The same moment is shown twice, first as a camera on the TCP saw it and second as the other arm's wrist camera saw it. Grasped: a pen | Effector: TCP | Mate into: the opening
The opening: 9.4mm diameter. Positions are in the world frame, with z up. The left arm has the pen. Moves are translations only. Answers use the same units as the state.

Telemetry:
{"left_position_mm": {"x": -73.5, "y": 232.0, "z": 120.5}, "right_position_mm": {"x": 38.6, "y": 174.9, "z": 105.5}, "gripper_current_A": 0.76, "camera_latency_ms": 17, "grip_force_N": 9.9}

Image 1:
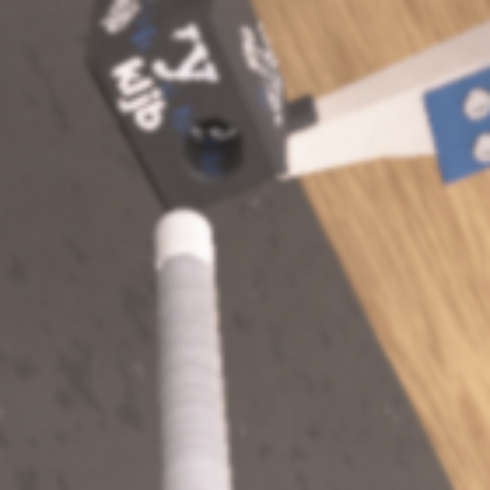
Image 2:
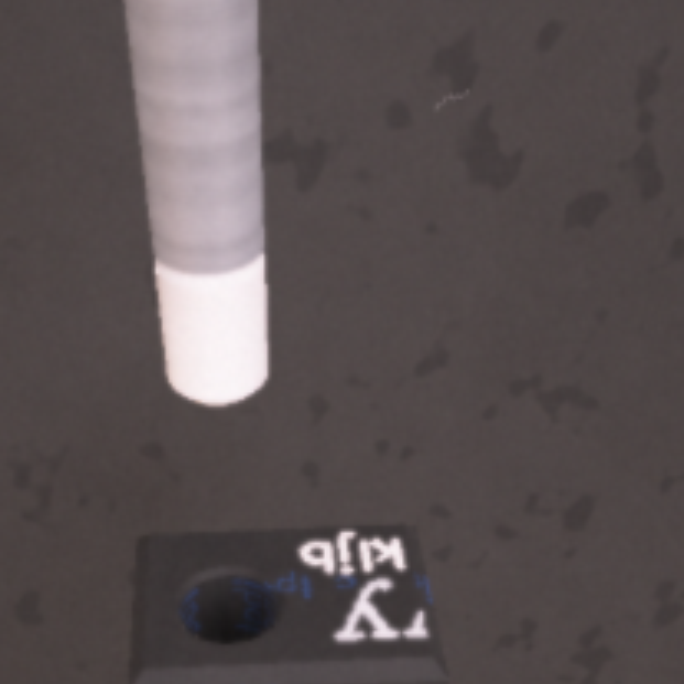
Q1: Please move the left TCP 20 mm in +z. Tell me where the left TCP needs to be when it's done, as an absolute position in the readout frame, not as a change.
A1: {"x": -73.5, "y": 232.0, "z": 140.5}
